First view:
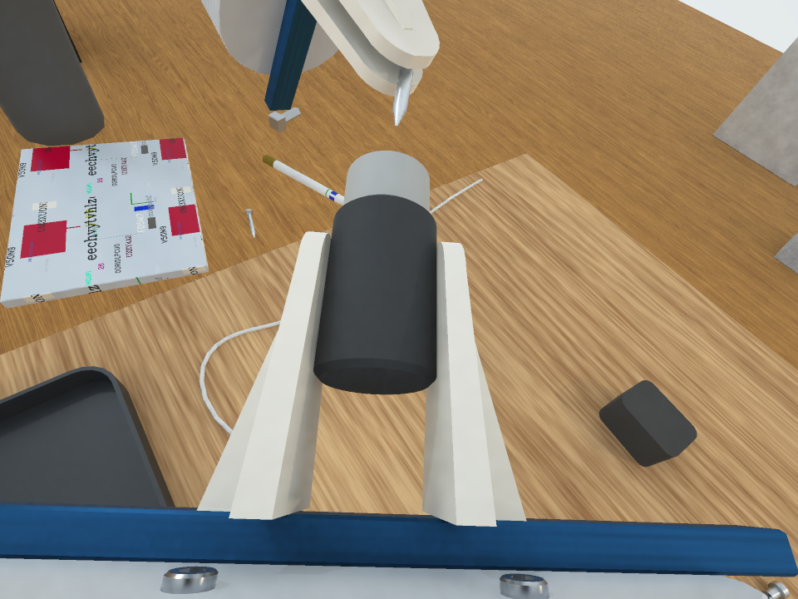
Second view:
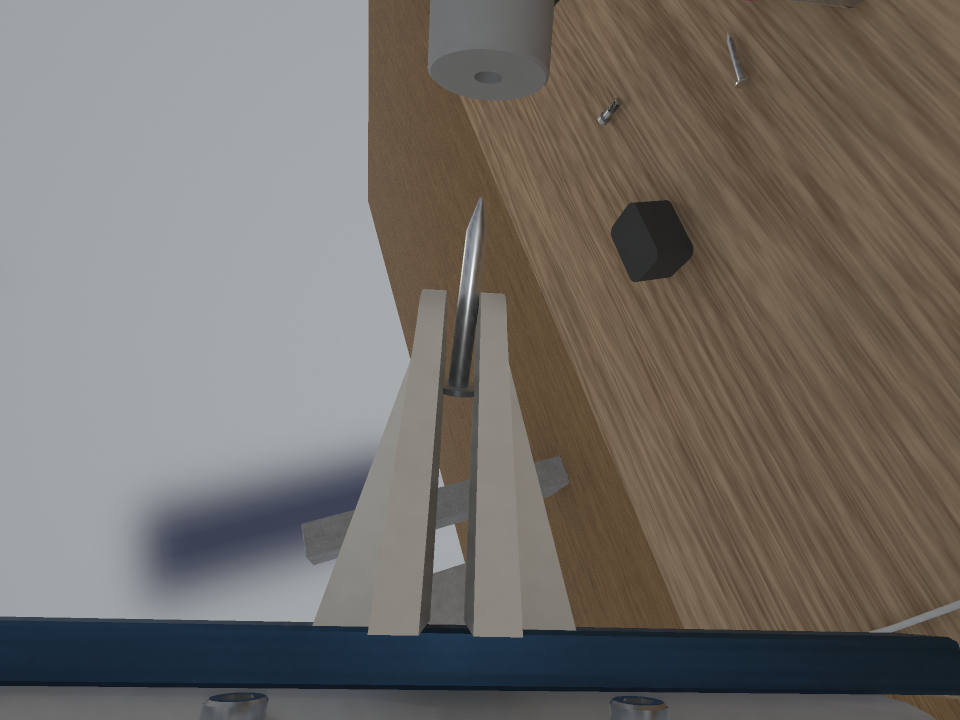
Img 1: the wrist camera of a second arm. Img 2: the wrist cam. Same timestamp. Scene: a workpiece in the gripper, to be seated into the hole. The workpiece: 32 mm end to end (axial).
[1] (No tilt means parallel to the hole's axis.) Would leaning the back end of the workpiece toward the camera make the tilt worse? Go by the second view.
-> No

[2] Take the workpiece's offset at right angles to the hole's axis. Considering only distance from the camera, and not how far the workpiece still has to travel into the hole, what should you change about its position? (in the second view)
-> Move it closer to the camera

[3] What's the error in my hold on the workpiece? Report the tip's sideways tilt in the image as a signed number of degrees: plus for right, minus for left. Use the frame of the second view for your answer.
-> 4°
